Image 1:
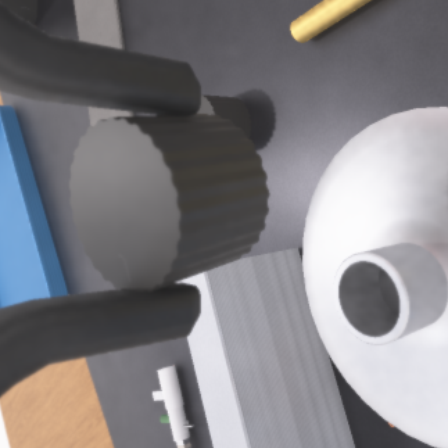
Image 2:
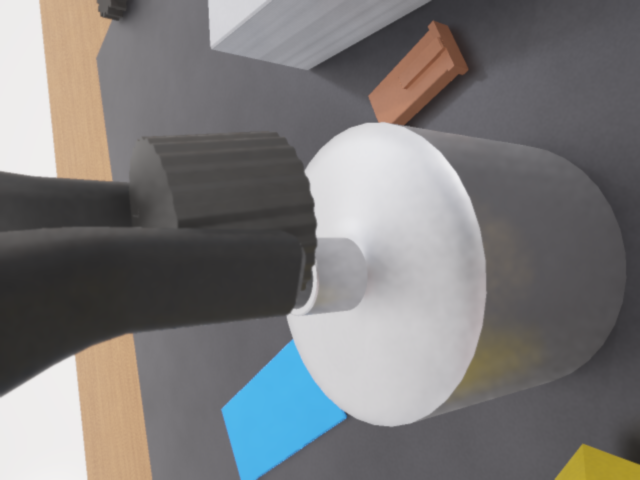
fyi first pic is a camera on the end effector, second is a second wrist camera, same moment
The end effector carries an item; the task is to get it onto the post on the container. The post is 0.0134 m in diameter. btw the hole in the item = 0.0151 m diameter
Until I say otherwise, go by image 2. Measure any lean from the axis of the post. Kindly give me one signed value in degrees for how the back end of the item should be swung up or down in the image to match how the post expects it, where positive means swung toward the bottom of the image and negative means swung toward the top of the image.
-7°
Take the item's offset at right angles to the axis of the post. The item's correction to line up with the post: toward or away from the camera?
Away
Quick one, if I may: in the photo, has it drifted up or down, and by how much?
Up, 8.7 mm
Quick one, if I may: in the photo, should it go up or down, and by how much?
Down, 8.7 mm
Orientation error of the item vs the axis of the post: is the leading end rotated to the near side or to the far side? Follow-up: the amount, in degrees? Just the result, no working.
7 degrees to the near side
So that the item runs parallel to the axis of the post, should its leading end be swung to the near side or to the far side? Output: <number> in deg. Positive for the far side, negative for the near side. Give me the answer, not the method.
7
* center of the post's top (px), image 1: x=367, y=298
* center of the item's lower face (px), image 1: x=210, y=189
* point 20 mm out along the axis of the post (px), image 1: x=262, y=333
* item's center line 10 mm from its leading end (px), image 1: x=153, y=200
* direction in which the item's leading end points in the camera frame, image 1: [0.61, -0.15, 0.78]
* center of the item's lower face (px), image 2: x=274, y=216
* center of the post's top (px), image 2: x=294, y=276
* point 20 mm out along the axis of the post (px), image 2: x=182, y=283
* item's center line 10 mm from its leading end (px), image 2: x=196, y=226
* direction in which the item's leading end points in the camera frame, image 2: [0.86, -0.14, 0.50]
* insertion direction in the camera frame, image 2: [0.80, -0.01, 0.60]
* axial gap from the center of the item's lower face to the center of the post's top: 16.3 mm
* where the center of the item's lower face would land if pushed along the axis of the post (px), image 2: x=371, y=218
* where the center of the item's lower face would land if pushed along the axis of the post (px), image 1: x=293, y=183
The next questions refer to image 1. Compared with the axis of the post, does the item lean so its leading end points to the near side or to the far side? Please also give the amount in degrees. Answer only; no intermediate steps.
8 degrees to the far side
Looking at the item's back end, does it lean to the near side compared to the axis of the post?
yes
